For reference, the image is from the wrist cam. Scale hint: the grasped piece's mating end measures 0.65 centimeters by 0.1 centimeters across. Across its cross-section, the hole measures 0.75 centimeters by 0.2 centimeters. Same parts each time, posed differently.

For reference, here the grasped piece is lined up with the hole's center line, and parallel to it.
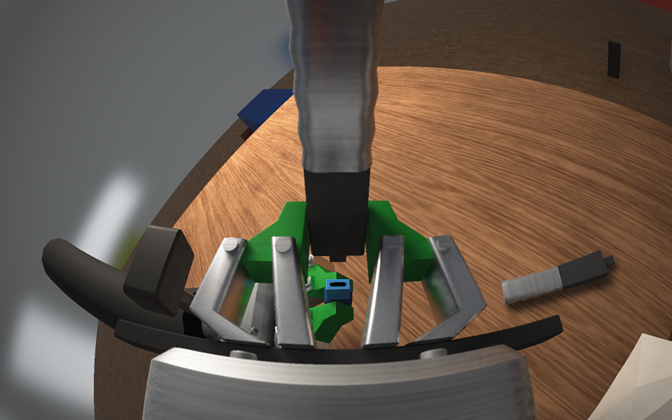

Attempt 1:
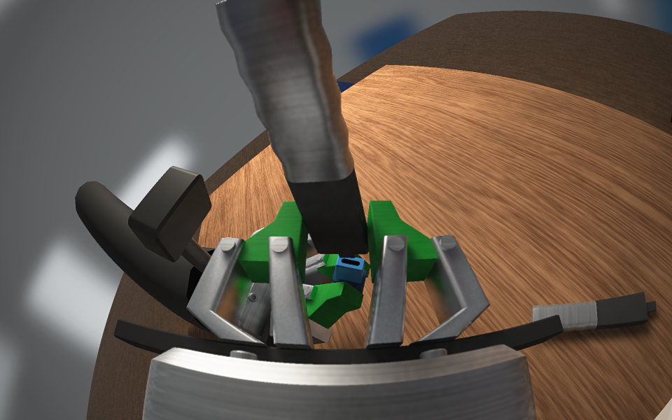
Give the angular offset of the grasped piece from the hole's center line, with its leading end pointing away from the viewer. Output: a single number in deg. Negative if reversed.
5
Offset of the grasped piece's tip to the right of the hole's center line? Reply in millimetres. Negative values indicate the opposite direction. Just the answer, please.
-1.4
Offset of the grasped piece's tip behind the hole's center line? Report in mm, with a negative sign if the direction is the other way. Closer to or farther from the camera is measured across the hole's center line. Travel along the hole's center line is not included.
0.6
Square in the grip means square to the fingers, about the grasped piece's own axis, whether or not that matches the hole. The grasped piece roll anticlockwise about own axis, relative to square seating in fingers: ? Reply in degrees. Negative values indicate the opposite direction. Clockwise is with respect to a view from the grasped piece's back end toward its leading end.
-6
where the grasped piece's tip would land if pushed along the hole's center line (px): (347, 260)

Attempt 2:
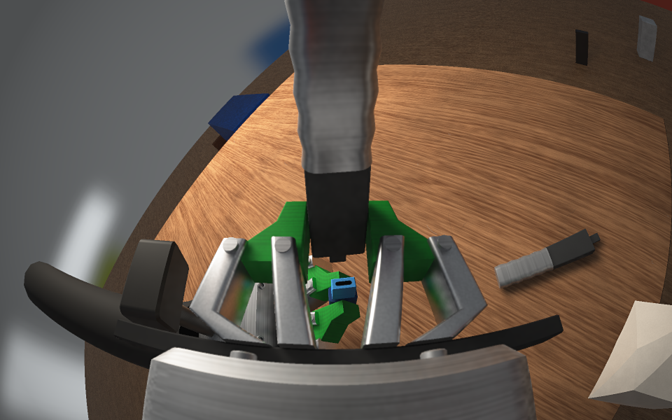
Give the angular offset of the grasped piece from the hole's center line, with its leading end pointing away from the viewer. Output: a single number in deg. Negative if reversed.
0
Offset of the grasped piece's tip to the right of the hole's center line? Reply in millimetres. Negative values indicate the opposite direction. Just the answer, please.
-3.0
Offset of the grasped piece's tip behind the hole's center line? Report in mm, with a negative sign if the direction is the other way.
-0.8
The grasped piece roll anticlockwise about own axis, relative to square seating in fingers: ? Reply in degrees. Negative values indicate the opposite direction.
6
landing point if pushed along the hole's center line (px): (337, 284)

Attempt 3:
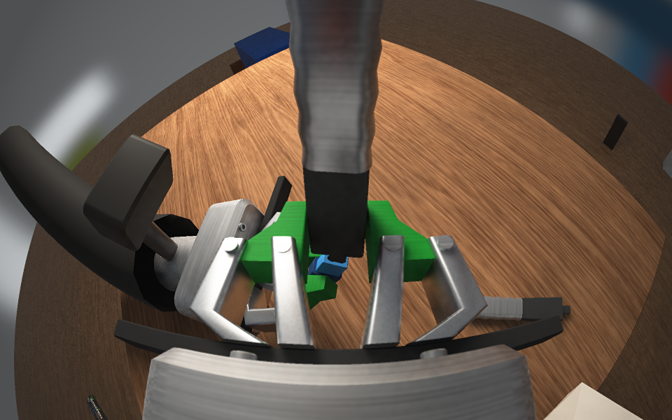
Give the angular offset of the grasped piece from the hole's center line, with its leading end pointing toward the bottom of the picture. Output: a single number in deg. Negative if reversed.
10
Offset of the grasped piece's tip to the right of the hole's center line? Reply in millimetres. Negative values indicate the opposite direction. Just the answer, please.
-1.6
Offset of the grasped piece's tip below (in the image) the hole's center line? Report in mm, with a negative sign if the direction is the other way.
3.5
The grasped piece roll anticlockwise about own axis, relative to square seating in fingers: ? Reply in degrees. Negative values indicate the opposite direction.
-7
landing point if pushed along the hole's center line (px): (332, 266)

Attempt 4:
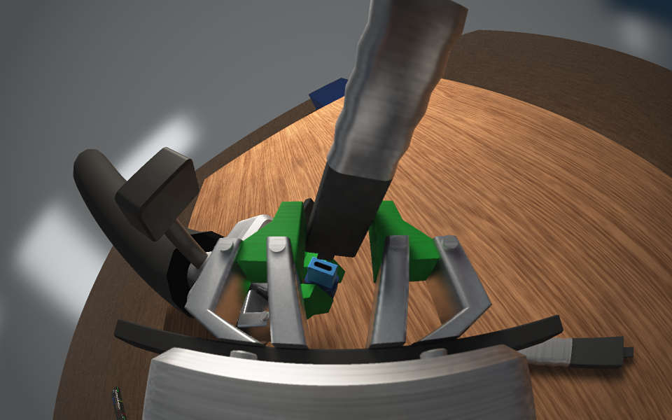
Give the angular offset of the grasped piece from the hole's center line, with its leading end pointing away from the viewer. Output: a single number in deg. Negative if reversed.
1
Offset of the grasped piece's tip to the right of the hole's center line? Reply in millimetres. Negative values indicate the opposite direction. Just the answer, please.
0.4
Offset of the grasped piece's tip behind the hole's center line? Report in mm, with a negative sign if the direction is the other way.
1.3
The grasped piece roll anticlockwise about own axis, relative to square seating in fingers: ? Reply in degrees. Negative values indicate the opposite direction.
0
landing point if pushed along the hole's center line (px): (324, 263)
